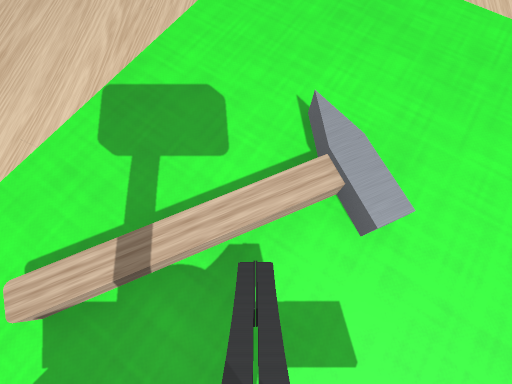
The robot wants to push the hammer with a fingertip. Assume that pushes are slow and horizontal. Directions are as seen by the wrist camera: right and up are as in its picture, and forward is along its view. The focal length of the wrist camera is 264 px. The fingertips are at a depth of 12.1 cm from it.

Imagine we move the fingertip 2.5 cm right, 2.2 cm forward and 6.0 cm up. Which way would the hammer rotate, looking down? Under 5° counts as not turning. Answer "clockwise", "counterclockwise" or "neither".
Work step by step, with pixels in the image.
The push goes from (255, 269) to (301, 145).
In the image, it goes mostly up.
The center of mass is at (334, 177).
The push's line passes left of the center of mass.
Pushing up, left of the center of mass, turns it clockwise.
Answer: clockwise

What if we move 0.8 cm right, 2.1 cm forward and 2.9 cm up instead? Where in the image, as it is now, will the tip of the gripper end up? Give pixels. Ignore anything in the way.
(270, 203)
